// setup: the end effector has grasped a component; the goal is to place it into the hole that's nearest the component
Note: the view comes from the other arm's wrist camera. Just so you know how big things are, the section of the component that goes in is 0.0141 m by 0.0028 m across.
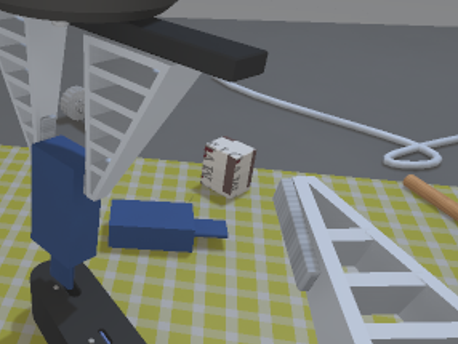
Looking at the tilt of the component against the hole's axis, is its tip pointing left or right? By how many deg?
left, 4°

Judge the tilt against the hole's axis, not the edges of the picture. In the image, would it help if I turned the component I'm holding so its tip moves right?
Yes

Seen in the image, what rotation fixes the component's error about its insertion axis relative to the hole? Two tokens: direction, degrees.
clockwise 14
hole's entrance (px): (68, 283)
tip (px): (61, 280)
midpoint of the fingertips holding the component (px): (68, 177)
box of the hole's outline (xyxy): [57, 272, 80, 296]
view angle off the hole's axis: 48°
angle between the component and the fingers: 0°
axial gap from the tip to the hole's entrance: 3.1 mm
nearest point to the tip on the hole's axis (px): (68, 278)
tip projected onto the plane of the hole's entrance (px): (61, 286)
